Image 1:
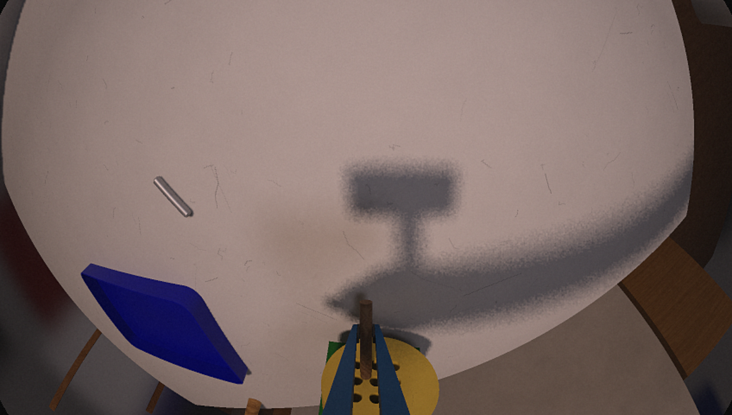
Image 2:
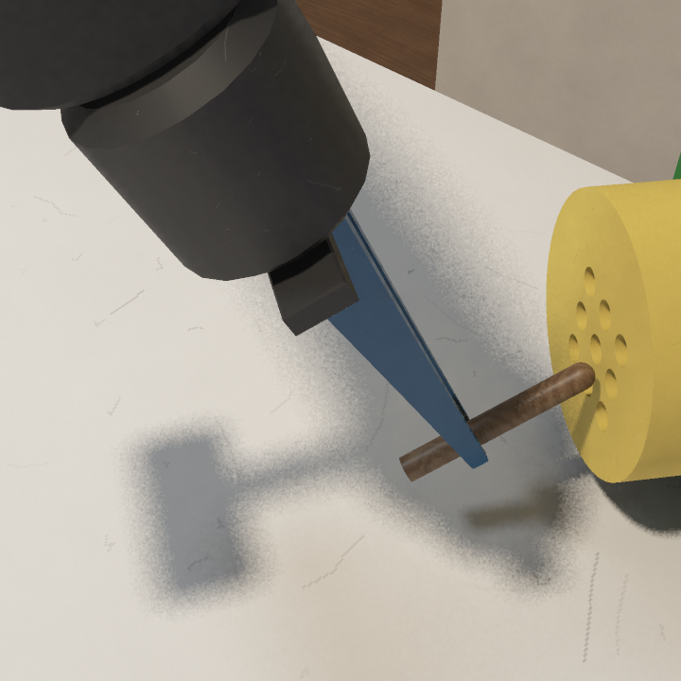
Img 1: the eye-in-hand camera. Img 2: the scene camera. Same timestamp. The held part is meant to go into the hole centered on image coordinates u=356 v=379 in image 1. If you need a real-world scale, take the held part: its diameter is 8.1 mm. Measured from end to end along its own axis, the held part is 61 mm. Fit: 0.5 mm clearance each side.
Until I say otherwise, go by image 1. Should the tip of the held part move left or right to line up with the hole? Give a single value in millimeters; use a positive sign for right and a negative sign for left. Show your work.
Tip at (365,378), hole at (356,379)
Gap along the axis ≈ 3.1 mm
Pushed straight in, it lands at (365,380)
Its miss has a component of 8.7 px right
Scale that way ≈ 1.41 px/mm
Offset = 8.7 / 1.41 = 6.2 mm
Final answer: -6.2
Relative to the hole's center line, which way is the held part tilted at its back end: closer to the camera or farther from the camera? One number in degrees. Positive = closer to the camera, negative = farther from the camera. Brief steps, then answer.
Tip at (365,378)
50 mm back along its center line: (365,317)
If it were straight, that would be at (376,343)
The difference has a component of 28.2 px farther from the camera
At about 1.31 px/mm, that's 28.2 / 1.31 = 21.5 mm
Its back end leans asin(21.5 / 50) = 25° that way, so its tip points closer to the camera
Final answer: -25
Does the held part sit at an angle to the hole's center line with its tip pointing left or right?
right
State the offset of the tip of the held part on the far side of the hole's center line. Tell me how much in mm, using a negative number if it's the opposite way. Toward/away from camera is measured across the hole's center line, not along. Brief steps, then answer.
Image 1: tip at (365,378), hole at (356,379)
Image 2: tip at (593,369), hole at (611,384)
Let g be the gap along the axis, d the offset away from image 1's camera, and s the offset to the right in image 1
s ≈ 6.2 mm
In image 1 it looks 2.3 mm out along the axis: 0.42 g + 0.91 d - 0.03 s = 2.3
In image 2 it looks 4.3 mm out along the axis: 0.94 g + 0.3 d + 0.17 s = 4.3
Solving: g = 3.0 mm, d = 1.3 mm
Final answer: 1.3
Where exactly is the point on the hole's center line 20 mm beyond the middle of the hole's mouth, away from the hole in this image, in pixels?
(359,368)
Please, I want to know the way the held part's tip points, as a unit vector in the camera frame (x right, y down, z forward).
[0.00, 1.00, 0.00]
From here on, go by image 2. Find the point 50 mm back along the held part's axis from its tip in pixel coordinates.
(439,451)
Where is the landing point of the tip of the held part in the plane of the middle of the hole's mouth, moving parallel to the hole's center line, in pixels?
(603,368)
